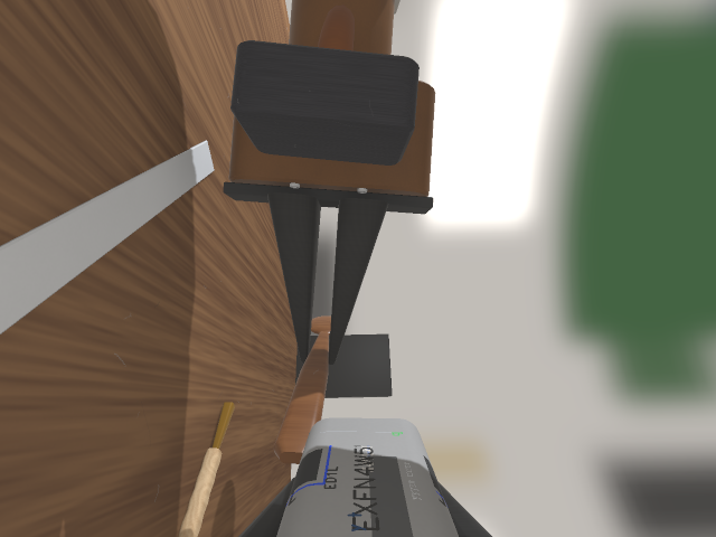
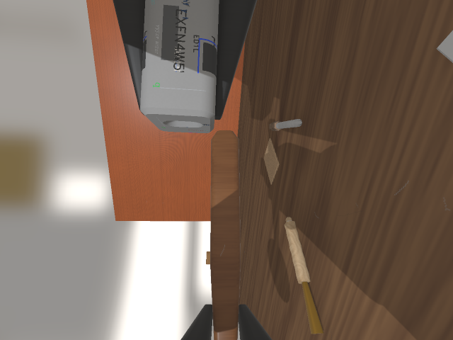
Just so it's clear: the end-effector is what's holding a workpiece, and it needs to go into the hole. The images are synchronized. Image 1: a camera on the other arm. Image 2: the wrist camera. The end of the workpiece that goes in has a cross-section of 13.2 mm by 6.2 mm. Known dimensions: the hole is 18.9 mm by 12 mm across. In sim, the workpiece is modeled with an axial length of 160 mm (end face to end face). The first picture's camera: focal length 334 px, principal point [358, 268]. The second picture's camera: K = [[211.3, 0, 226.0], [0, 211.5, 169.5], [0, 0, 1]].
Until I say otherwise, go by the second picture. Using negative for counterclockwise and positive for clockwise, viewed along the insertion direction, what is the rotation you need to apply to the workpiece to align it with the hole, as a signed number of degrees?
+4°

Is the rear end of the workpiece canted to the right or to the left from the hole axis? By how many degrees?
1° right

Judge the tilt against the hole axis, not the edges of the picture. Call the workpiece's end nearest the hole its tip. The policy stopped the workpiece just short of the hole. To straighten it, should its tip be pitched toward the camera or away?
Its tip should be pitched toward the camera.

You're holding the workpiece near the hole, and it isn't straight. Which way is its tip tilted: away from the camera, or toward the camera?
away

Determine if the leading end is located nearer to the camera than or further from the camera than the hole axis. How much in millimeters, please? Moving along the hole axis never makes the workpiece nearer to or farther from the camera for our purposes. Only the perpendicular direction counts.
3.7 mm nearer

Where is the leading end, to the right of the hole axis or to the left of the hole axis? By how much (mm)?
20.0 mm right

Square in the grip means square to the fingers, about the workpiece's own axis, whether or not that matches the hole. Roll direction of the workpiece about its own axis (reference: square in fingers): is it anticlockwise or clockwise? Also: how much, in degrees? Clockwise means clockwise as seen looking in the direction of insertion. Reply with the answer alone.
0°
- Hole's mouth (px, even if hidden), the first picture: [361, 475]
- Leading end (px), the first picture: [293, 458]
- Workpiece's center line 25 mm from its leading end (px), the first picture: [304, 412]
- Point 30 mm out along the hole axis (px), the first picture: [360, 427]
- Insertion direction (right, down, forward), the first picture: [0.00, -0.02, -1.00]
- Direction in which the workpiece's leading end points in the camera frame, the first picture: [0.02, 0.12, -0.99]
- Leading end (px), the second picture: [224, 131]
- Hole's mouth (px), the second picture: [183, 124]
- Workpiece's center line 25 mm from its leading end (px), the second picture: [225, 183]
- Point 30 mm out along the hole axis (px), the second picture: [180, 186]
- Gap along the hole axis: 3.3 mm
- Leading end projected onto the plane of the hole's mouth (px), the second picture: [225, 125]
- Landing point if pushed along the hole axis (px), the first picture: [290, 464]

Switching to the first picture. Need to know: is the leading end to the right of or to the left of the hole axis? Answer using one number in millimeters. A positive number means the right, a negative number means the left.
-20.4

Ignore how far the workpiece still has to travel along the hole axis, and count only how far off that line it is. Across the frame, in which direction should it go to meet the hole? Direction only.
right
